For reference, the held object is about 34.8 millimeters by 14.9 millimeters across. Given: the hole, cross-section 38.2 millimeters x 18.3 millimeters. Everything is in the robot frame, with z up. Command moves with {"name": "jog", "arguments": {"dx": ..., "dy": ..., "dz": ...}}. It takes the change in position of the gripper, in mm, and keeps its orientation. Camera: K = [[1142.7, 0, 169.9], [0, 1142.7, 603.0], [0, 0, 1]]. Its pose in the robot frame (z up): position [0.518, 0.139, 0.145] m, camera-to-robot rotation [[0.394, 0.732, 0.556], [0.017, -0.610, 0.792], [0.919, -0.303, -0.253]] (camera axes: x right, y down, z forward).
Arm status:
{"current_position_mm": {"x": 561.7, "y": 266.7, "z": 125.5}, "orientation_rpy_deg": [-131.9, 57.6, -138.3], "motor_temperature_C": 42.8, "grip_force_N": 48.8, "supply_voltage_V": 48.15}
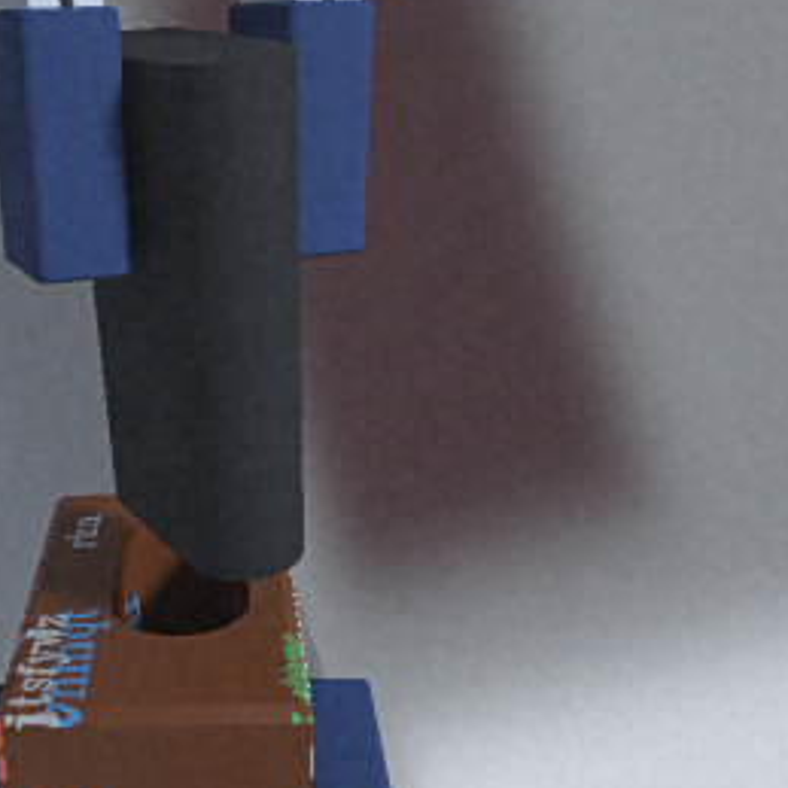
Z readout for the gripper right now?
125.5
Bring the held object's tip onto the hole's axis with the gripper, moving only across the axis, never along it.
{"name": "jog", "arguments": {"dx": -0.3, "dy": 5.8, "dz": -3.6}}
